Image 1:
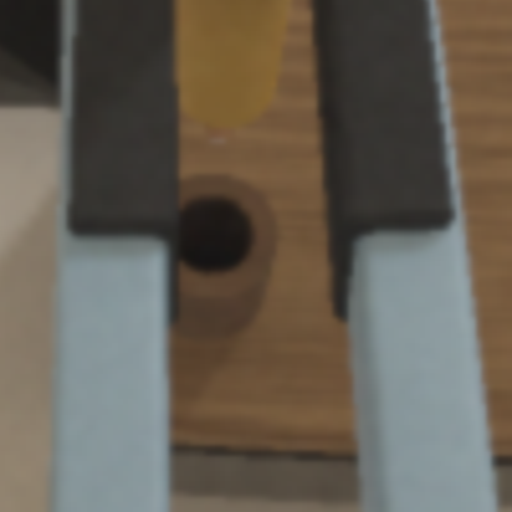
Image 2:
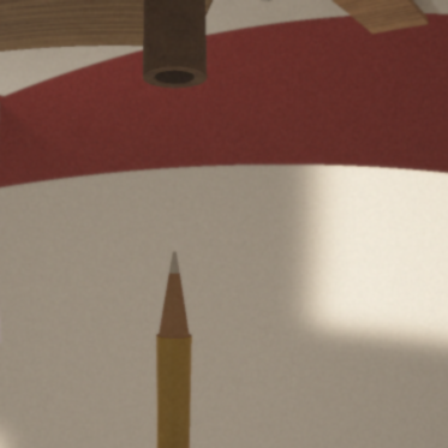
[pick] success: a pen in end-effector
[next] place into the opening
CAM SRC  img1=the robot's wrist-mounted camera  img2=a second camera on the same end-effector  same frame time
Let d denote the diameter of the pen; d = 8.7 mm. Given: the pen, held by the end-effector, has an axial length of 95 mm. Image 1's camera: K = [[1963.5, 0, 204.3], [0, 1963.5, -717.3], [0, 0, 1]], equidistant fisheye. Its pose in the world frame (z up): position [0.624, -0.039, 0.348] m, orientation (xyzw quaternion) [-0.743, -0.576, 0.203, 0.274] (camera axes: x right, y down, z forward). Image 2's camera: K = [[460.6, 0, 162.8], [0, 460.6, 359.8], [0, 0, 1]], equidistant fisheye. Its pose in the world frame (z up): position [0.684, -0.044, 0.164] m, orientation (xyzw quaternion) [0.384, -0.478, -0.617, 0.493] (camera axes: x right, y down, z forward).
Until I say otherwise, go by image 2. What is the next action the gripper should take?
It's lined up and straight, so slide it straight in.
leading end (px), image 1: (219, 139)
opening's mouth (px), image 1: (211, 235)
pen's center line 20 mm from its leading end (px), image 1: (224, 80)
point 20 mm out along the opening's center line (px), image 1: (214, 196)
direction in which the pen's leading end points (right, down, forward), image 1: [-0.02, 0.64, 0.77]
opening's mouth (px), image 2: (174, 77)
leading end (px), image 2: (174, 251)
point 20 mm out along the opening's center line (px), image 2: (174, 156)
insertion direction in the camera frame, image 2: [0.00, -0.97, -0.25]
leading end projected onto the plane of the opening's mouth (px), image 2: (174, 78)
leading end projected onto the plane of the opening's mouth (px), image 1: (211, 232)
